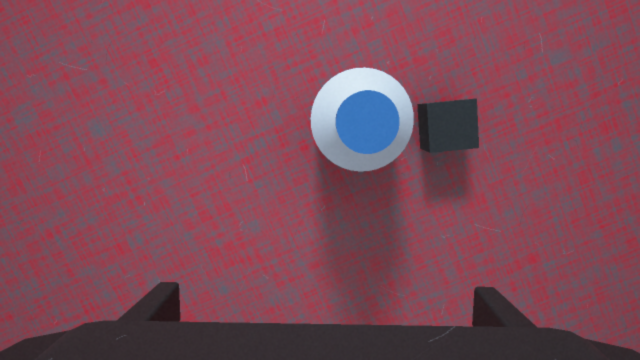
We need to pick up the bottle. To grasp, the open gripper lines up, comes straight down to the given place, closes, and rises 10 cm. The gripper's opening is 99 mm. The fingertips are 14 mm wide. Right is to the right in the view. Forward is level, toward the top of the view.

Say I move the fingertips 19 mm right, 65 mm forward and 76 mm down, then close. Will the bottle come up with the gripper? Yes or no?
Yes

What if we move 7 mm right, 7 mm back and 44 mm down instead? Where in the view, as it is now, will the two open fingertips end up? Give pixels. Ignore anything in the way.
(229, 275) and (456, 278)

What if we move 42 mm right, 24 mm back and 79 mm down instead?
(311, 281) and (503, 284)

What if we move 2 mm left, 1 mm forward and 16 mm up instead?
(156, 322) and (483, 328)

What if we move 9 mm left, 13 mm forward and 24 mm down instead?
(174, 243) and (431, 247)

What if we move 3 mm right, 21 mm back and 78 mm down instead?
(236, 276) and (429, 279)

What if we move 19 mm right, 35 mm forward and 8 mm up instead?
(226, 206) and (548, 210)

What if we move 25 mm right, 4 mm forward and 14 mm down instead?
(258, 275) and (529, 279)
